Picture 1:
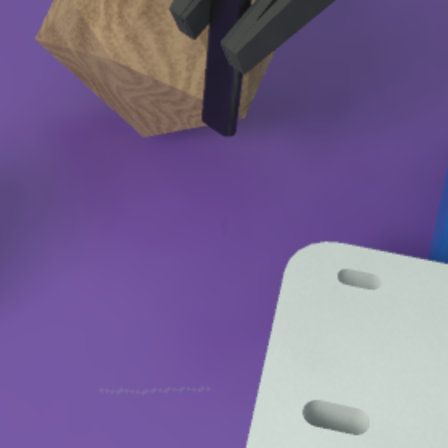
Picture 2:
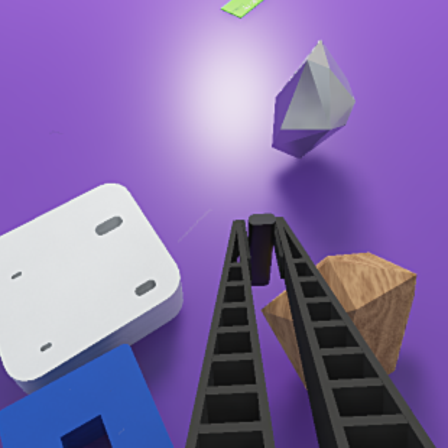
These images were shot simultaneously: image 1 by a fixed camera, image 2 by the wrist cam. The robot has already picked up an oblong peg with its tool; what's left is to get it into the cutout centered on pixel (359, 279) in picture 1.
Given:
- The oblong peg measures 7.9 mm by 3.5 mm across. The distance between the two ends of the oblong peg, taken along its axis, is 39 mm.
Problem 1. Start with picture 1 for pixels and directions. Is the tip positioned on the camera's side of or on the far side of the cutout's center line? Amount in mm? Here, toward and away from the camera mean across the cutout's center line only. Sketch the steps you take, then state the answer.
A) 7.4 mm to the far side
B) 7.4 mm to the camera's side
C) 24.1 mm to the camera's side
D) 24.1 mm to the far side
Picture 1: tip at (218, 124), cutout at (359, 279)
Picture 2: tip at (257, 281), cutout at (145, 287)
Let g be the gap along the axis, d the offset away from picture 1's camera, and s the offset to the right in picture 1
s ≈ -31.1 mm
In picture 1 it looks 21.5 mm out along the axis: 0.63 g + 0.77 d + 0.09 s = 21.5
In picture 2 it looks -9.0 mm out along the axis: 0.44 g - 0.86 d - 0.25 s = -9.0
Solving: g = 9.1 mm, d = 24.1 mm
Final answer: D
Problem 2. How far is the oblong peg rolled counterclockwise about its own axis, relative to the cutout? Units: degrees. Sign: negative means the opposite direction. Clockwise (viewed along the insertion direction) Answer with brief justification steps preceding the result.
Across its tip, its midline runs from (203, 114) to (234, 135)
Matched to the cutout, that would run from (199, 120) to (238, 128)
So it's rolled about 30° clockwise
Final answer: -30
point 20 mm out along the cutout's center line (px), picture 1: (379, 208)
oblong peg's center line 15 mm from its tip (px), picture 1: (224, 65)
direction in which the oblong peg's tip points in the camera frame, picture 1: [-0.04, 0.58, 0.82]
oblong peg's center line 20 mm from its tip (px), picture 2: (259, 251)
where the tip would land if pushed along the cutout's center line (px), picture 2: (257, 293)
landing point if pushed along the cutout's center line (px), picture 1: (215, 157)
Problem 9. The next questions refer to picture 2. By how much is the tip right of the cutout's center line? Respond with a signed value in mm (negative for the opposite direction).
38.9
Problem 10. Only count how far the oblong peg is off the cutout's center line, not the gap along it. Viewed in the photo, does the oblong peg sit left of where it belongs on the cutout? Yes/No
No
